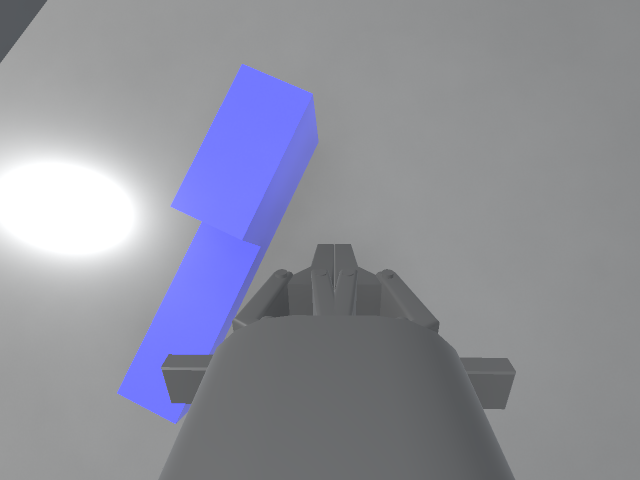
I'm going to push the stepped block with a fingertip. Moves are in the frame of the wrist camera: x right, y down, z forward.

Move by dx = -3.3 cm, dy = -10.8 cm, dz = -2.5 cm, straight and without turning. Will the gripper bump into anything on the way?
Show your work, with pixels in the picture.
Path of the gripper's tip: [334, 262] to [255, 1]
Height above the table: 0.7 cm to 4.4 cm
After 2.2 cm, a finger hits the stepped block at [249, 223].
Answer: Yes
